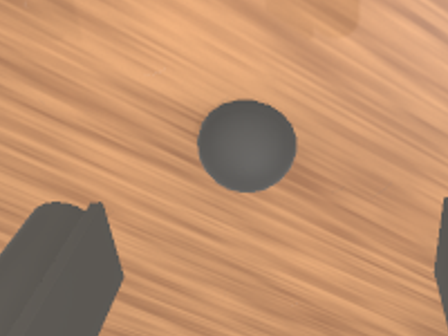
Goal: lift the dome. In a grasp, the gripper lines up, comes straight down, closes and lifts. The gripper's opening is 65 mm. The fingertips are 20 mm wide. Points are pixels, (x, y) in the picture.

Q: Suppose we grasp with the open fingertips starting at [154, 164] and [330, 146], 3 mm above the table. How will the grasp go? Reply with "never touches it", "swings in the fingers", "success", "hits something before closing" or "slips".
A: success
